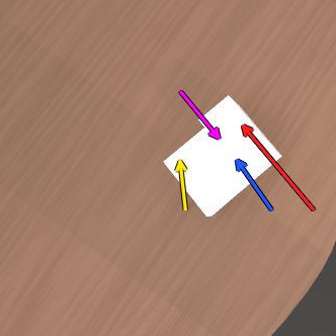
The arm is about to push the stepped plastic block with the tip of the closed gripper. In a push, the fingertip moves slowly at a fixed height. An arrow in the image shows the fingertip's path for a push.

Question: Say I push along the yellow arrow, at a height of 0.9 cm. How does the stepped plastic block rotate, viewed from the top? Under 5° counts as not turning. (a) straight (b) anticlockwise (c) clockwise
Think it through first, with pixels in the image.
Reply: The push goes from (185, 209) to (180, 161).
In the image, it goes mostly up.
The center of mass is at (229, 150).
The push's line passes left of the center of mass.
Pushing up, left of the center of mass, turns it clockwise.
Answer: c
